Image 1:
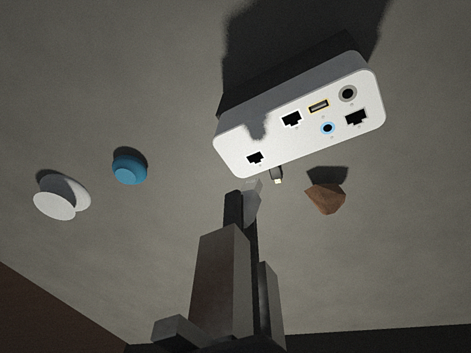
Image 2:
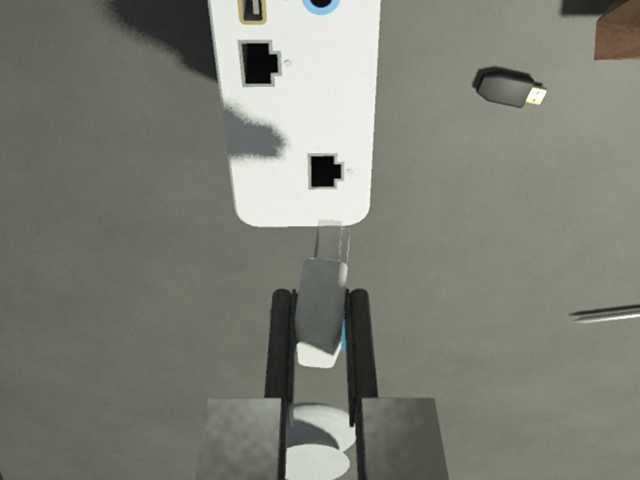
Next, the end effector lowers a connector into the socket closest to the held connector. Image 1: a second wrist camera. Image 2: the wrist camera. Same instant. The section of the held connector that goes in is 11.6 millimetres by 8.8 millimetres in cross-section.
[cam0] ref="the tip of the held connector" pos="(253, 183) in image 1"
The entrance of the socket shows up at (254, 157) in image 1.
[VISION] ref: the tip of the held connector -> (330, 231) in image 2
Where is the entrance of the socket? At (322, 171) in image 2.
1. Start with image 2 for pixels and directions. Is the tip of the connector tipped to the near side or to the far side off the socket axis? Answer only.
Near side
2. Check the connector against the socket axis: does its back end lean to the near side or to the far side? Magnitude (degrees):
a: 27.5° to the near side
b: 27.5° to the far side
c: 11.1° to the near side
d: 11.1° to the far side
d
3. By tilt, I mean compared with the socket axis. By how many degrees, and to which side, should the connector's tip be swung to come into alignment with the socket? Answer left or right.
6.8 degrees, left
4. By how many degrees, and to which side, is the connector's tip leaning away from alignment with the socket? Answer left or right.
6.8 degrees, right
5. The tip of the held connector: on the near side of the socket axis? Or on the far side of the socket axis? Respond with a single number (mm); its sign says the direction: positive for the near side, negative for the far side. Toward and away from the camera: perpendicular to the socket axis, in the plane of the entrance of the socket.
-0.3
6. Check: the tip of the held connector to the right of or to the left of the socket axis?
Right
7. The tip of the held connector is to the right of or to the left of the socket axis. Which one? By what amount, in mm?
1.9 mm right
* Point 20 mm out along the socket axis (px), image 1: (253, 174)
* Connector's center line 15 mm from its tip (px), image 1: (247, 197)
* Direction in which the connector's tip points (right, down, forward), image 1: [0.31, -0.61, 0.73]
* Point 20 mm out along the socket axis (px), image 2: (323, 213)
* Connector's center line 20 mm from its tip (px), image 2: (323, 292)
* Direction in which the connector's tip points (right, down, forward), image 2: [0.10, -0.81, 0.58]
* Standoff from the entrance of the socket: 27.7 mm
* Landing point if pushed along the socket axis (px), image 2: (328, 172)
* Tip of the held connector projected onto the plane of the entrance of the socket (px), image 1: (255, 159)
